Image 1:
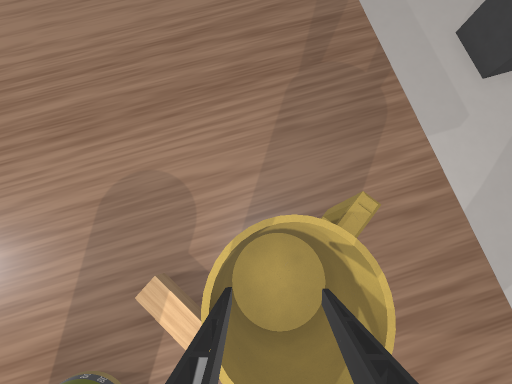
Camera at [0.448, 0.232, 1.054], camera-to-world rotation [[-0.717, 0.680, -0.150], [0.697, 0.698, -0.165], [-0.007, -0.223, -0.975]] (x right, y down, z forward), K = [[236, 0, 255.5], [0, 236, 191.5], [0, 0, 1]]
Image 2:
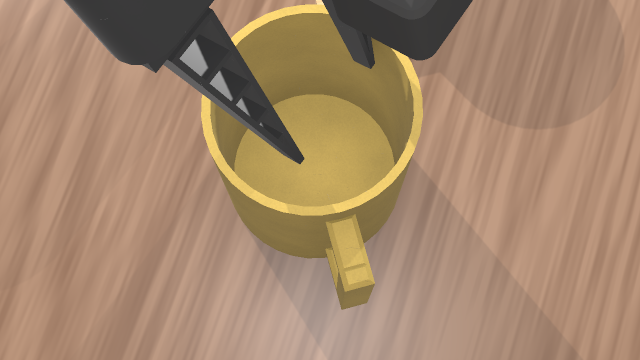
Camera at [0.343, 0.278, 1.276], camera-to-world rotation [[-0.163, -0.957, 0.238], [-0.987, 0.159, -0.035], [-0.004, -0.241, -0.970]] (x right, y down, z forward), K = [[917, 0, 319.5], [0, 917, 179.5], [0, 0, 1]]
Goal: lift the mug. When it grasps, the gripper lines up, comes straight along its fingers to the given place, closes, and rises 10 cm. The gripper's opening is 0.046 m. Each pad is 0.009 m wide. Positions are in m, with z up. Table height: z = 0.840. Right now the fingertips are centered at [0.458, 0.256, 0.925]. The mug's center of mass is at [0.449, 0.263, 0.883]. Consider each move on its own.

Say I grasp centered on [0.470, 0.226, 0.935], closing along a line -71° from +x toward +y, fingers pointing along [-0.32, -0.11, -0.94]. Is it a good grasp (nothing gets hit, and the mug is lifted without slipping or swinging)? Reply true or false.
true

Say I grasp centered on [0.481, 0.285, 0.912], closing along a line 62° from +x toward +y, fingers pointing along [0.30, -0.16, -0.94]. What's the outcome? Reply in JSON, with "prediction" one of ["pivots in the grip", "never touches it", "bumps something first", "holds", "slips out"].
{"prediction": "holds"}

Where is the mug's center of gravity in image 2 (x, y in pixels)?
[317, 160]

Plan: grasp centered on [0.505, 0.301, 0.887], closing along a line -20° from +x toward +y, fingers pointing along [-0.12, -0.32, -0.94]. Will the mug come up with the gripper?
No

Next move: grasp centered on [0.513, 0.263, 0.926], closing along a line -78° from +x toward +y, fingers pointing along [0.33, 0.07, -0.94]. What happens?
The fingers miss it, and close on air.

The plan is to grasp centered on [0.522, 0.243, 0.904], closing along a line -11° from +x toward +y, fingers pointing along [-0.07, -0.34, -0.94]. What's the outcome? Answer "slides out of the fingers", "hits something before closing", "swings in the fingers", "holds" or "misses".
hits something before closing

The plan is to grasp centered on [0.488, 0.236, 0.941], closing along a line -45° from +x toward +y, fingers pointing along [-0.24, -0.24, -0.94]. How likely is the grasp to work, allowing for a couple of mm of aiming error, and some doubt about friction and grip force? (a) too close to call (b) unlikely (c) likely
a
